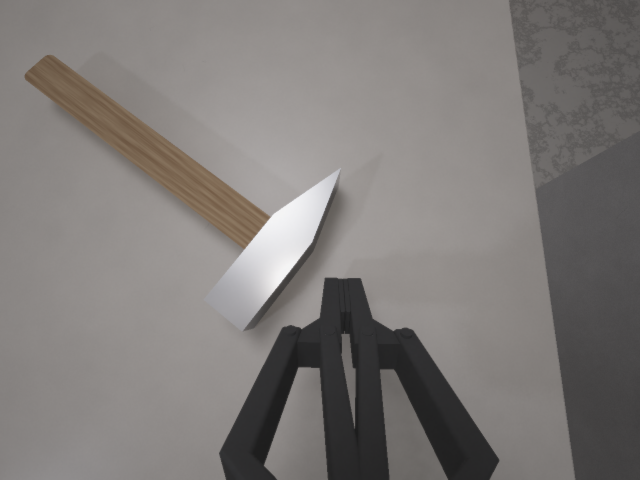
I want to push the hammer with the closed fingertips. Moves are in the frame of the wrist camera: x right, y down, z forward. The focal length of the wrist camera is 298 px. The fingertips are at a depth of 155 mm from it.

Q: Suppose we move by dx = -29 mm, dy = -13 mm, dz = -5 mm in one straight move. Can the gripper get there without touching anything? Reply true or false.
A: false

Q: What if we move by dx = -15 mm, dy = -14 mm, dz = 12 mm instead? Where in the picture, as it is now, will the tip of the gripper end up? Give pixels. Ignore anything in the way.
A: [314, 259]

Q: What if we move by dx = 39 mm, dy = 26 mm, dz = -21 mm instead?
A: [431, 354]

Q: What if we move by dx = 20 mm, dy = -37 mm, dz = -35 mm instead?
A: [398, 210]

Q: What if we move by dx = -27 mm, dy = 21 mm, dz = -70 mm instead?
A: [264, 402]
